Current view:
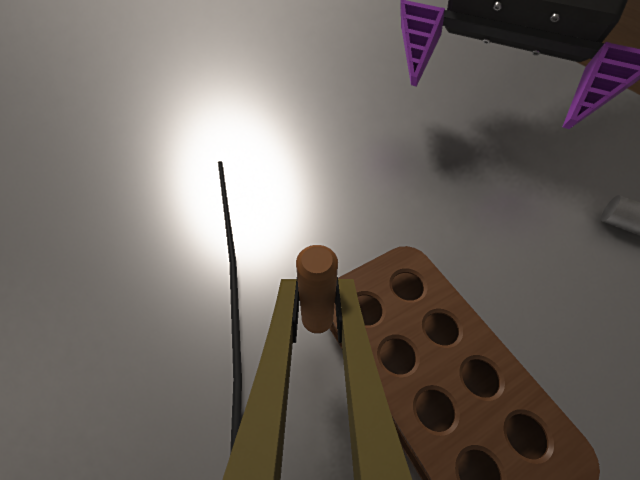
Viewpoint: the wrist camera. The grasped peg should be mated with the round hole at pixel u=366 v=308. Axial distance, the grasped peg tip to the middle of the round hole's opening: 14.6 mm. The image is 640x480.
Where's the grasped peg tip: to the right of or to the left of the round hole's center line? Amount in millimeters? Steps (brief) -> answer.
Tip at (317, 319), round hole at (366, 308)
Gap along the axis ≈ 14.6 mm
Pushed straight in, it lands at (317, 330)
Its miss has a component of 45.0 px to the left
Scale that way ≈ 1.98 px/mm
Offset = 45.0 / 1.98 = 22.7 mm
Answer: 22.7 mm left
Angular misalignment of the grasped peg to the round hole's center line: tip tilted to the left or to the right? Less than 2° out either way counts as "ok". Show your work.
Tip at (317, 319)
50 mm back along its center line: (317, 266)
If it were straight, that would be at (317, 266)
The difference has a component of 0.0 px to the right
At about 2.84 px/mm, that's 0.0 / 2.84 = 0.0 mm
Its tail end leans asin(0.0 / 50) = 0° that way
Answer: ok
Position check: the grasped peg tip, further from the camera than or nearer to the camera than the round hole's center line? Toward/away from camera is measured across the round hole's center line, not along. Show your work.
Tip at (317, 319), round hole at (366, 308)
Gap along the axis ≈ 14.6 mm
Pushed straight in, it lands at (317, 330)
Its miss has a component of 29.7 px nearer to the camera
Scale that way ≈ 1.87 px/mm
Offset = 29.7 / 1.87 = 15.9 mm
Answer: Nearer
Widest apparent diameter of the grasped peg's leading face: 23 px
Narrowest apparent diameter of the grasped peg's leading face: 22 px
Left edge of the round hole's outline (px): (349, 306)
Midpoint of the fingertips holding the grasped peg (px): (317, 286)
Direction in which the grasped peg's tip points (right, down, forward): [0.00, 0.57, 0.82]
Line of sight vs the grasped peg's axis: 21°
